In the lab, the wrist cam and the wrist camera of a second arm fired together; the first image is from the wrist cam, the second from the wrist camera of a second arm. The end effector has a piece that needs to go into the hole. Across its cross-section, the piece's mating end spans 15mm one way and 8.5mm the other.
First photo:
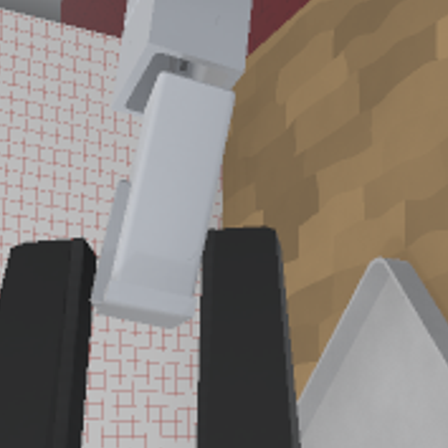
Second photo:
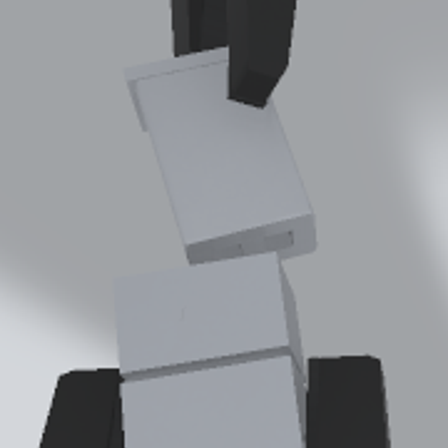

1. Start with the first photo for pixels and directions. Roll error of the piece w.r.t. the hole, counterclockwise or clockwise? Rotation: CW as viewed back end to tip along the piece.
counterclockwise

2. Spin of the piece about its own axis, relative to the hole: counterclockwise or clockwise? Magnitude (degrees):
6.7 deg counterclockwise

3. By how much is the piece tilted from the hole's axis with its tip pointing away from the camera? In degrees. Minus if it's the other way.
-9.3

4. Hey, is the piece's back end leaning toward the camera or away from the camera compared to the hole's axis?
away

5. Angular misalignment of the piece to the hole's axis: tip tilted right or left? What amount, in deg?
4.7 deg right

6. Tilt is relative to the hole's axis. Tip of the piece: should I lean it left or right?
Left.

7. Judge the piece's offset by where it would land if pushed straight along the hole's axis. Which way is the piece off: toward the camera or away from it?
Toward the camera, 5.5 mm.

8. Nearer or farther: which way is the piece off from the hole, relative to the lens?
Nearer

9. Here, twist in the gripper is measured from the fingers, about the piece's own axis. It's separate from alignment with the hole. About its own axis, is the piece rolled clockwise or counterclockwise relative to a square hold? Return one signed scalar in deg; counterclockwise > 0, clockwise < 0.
-22.3

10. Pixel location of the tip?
(188, 100)

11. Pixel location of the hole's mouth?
(174, 91)

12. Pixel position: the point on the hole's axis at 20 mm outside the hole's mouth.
(154, 244)

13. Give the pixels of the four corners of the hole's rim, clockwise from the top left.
(156, 51), (230, 73), (190, 126), (123, 107)

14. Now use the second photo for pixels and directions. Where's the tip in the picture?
(253, 248)

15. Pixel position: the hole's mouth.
(208, 288)

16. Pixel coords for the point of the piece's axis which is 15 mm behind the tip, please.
(219, 147)

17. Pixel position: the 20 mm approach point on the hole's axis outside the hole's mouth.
(192, 140)

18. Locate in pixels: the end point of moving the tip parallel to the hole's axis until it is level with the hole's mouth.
(257, 278)

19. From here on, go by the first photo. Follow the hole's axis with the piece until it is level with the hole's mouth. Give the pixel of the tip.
(192, 71)

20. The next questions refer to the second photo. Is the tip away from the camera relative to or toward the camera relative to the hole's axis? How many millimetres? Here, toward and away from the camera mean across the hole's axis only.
1.5 mm toward
